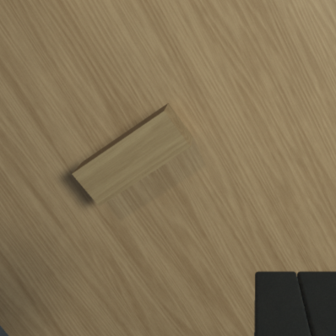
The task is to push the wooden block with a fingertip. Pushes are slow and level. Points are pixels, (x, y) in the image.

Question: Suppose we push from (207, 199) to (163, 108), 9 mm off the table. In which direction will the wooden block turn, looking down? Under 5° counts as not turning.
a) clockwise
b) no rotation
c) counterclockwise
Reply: c
